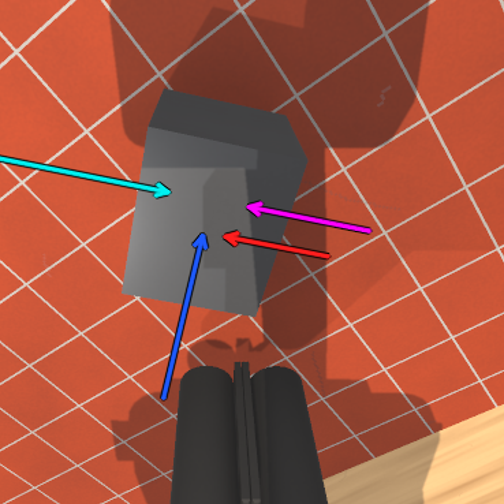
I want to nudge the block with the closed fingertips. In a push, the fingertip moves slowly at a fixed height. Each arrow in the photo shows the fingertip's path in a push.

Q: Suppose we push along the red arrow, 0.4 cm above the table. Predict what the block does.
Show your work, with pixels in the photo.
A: The push goes from [328, 256] to [225, 236].
In the photo, it goes mostly left.
The center of mass is at [208, 199]. Projected to the push's height, it's at [208, 181].
The push's line passes below the center of mass.
Pushing left, below the center of mass, turns it clockwise.
Answer: It slides, and turns clockwise by about 45° (seen from above).
